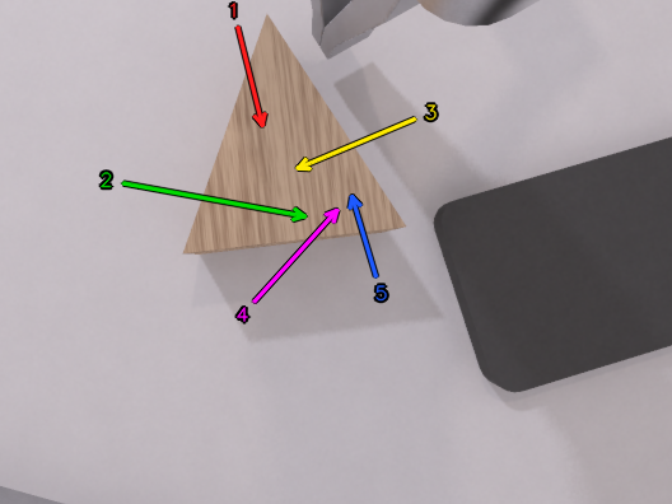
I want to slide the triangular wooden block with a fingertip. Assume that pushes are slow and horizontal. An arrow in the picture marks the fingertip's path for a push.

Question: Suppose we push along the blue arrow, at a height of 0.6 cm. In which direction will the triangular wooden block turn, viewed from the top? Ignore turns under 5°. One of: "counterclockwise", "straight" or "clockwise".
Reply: counterclockwise
